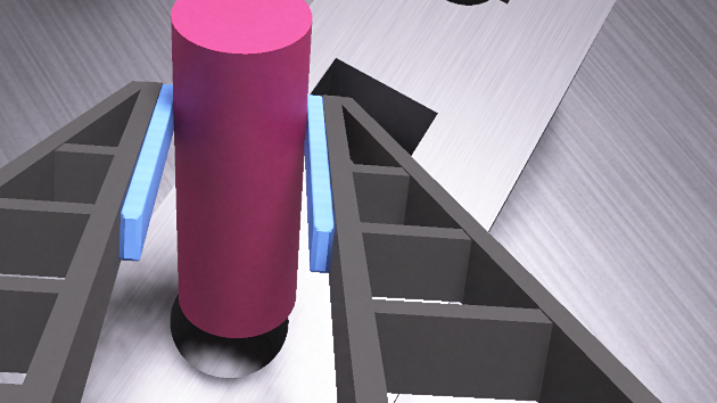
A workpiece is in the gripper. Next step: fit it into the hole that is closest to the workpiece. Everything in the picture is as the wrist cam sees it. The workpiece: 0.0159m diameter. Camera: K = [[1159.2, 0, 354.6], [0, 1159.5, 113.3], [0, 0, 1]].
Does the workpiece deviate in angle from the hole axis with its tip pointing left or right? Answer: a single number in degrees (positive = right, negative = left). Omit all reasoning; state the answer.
4

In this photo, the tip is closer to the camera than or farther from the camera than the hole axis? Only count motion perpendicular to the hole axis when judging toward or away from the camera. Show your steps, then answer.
Tip at [237, 294], hole at [229, 320]
Gap along the axis ≈ 7.9 mm
Pushed straight in, it lands at [235, 315]
Its miss has a component of 5.6 px farther from the camera
Scale that way ≈ 6.73 px/mm
Offset = 5.6 / 6.73 = 0.8 mm
Answer: farther

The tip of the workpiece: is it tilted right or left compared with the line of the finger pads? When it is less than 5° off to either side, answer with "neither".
neither

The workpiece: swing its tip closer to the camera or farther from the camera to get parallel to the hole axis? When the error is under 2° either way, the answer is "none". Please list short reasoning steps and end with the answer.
Tip at [237, 294]
30 mm back along its center line: [240, 116]
If it were straight, that would be at [249, 194]
The difference has a component of 85.5 px farther from the camera
At about 7.5 px/mm, that's 85.5 / 7.5 = 11.4 mm
Its top leans asin(11.4 / 30) = 22° that way, so its tip points closer to the camera
Answer: farther
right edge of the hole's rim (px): [288, 325]
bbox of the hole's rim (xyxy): [170, 265, 288, 377]
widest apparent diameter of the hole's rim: 119 px
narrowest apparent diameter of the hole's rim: 112 px
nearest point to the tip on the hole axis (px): [232, 299]
